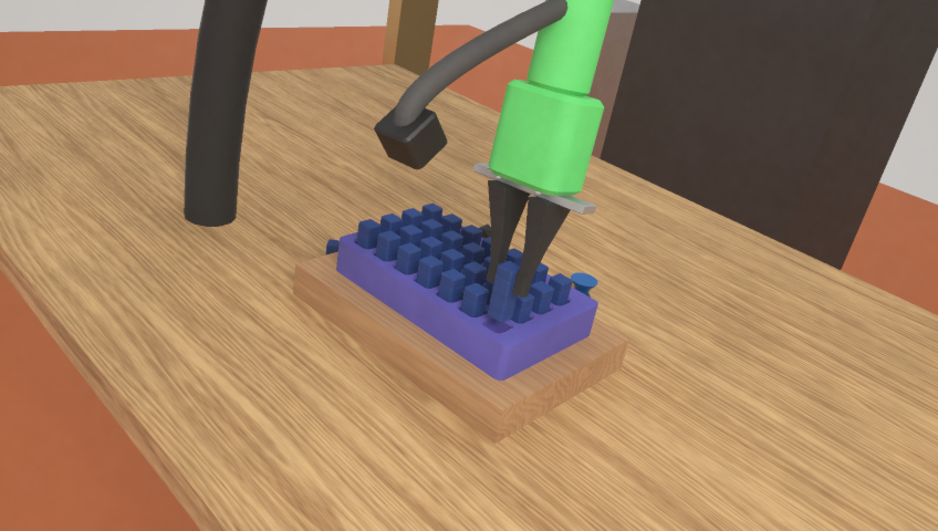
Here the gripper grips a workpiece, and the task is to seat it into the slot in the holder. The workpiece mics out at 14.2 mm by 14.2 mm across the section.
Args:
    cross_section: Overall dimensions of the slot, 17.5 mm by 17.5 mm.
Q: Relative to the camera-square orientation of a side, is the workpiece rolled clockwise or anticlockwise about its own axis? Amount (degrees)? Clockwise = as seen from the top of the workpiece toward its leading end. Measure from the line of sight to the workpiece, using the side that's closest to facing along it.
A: clockwise, 34.8°
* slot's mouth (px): [496, 324]
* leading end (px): [499, 316]
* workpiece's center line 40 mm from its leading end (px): [510, 268]
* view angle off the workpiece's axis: 59.5°
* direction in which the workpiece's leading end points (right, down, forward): [-0.17, 0.87, 0.46]
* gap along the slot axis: 7.0 mm
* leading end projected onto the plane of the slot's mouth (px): [497, 324]
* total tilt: 0.4°
